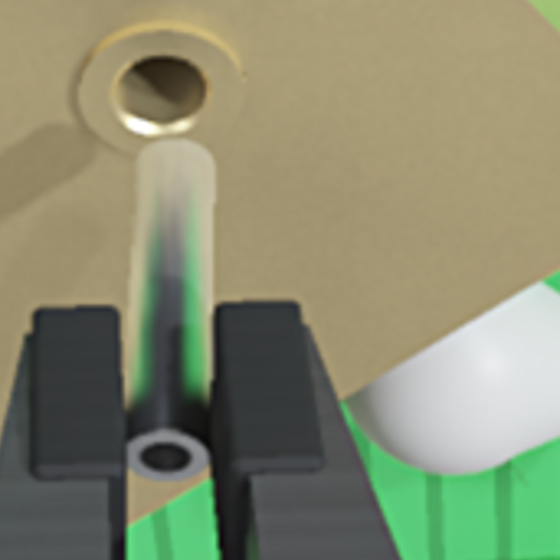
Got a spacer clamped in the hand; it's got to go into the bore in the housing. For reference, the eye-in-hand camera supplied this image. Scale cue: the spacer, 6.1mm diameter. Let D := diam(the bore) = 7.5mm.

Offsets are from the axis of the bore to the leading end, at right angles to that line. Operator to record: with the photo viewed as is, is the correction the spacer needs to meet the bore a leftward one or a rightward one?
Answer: Leftward
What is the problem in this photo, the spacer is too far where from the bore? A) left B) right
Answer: B
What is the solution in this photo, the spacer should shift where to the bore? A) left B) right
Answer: A
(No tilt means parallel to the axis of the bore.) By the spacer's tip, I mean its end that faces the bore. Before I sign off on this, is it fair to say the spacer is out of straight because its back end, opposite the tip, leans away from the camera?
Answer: Yes
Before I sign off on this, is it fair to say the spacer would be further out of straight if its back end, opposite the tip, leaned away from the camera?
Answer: Yes
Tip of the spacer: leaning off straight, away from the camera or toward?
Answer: Toward
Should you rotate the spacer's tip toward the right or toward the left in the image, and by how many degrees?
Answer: Toward the left, 3.7°
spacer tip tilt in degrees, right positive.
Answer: 3.7
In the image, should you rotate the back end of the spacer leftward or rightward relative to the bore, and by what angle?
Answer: Rightward, 3.7°
